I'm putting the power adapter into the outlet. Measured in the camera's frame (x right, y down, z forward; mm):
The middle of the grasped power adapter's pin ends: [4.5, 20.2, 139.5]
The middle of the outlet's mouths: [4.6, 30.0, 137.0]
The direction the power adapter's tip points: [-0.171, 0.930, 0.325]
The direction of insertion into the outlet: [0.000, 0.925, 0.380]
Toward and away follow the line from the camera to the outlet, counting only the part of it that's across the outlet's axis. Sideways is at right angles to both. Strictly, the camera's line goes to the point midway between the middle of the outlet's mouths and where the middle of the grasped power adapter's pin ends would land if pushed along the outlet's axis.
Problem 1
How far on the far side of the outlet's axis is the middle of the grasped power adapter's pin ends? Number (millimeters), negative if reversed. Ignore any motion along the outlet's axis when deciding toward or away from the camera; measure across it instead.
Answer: 6.1
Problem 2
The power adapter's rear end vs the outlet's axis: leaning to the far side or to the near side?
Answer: Far side
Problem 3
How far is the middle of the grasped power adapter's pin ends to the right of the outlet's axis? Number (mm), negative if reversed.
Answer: -0.3
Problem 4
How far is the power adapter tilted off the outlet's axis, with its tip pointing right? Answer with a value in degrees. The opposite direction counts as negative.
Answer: -9.7
